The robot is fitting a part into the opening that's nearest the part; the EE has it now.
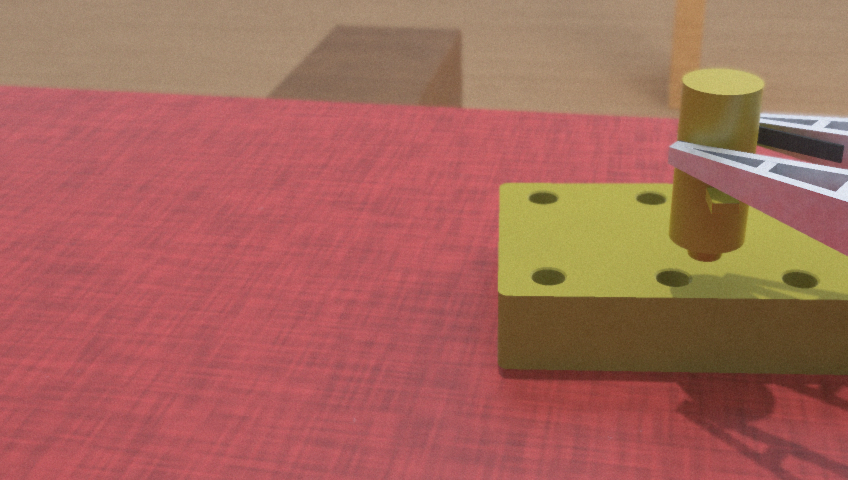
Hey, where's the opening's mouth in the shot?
(673, 277)
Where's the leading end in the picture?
(704, 254)
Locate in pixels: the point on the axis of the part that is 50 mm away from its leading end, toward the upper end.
(721, 92)
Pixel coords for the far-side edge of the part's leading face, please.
(705, 246)
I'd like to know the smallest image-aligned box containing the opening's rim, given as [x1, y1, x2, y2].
[655, 269, 690, 285]
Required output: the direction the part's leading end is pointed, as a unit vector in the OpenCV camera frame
[0.03, 0.89, 0.46]
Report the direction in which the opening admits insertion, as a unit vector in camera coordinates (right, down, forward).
[0.03, 0.89, 0.46]
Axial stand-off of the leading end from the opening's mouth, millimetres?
11 mm
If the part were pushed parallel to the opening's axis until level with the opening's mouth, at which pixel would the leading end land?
(700, 286)
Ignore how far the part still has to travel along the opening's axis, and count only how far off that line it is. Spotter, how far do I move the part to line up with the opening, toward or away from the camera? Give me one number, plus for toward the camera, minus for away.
-4 mm
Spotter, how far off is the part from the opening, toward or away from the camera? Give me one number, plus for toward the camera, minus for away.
+4 mm
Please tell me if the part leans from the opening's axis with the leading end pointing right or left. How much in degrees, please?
0.0°
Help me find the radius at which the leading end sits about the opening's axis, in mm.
9 mm
